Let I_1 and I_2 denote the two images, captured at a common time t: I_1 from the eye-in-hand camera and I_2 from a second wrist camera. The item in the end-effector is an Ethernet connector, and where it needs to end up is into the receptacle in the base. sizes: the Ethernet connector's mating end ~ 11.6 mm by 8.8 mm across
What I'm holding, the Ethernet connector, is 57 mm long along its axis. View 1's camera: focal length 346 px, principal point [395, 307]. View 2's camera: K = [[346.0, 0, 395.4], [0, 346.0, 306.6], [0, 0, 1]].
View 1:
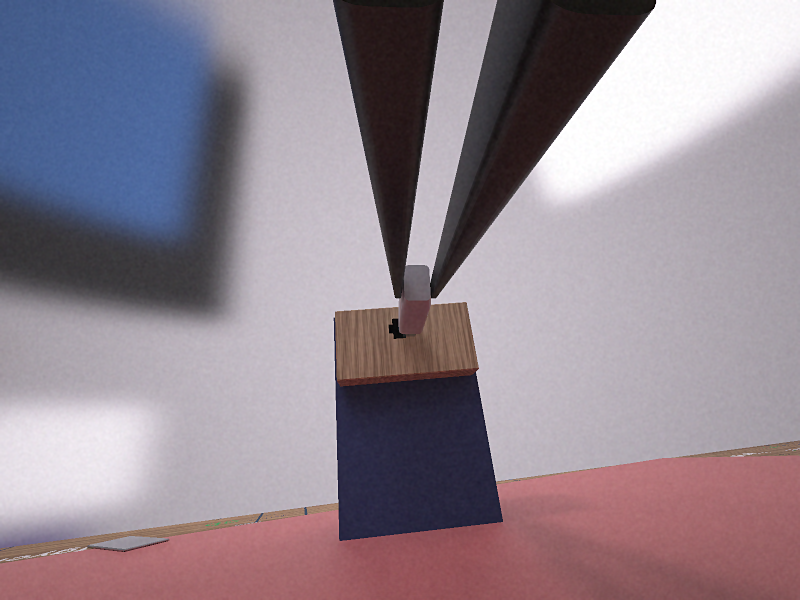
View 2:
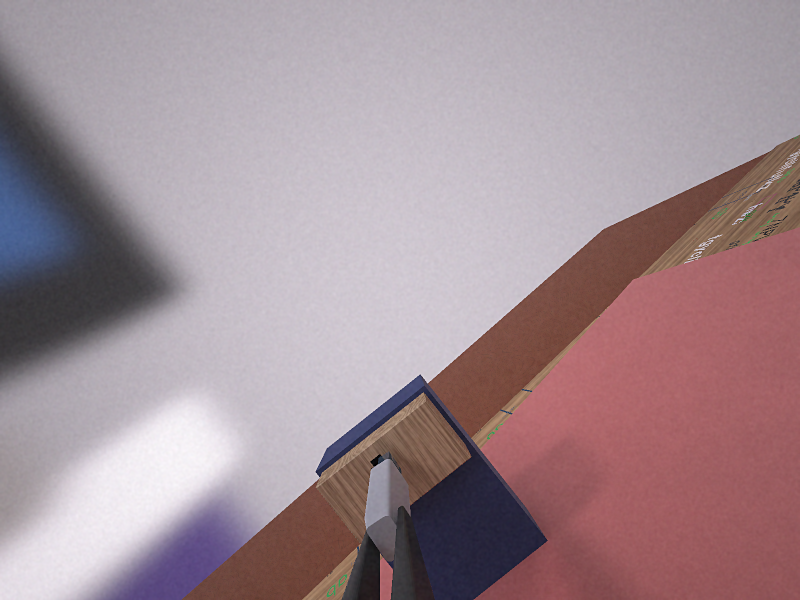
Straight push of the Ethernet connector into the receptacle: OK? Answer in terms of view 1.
Not yet. Roll the Ethernet connector 5 degrees anticlockwise, as seen from its back end. Move the Ethernet connector 5.2 mm to the left and 1.0 mm toward the viewer. Then push it straight in.
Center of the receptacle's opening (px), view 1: [398, 328]
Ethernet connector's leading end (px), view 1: [408, 326]
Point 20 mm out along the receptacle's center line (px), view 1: [400, 315]
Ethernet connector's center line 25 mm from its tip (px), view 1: [411, 310]
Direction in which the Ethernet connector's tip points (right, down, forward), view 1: [-0.02, 0.36, 0.93]
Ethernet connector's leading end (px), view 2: [389, 463]
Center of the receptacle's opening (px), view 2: [381, 466]
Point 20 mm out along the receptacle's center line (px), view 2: [380, 485]
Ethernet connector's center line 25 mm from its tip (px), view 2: [389, 490]
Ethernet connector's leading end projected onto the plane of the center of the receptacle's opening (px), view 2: [389, 460]
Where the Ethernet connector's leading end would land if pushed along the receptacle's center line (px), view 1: [408, 328]

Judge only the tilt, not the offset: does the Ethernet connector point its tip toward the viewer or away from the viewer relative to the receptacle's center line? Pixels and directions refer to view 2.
Toward
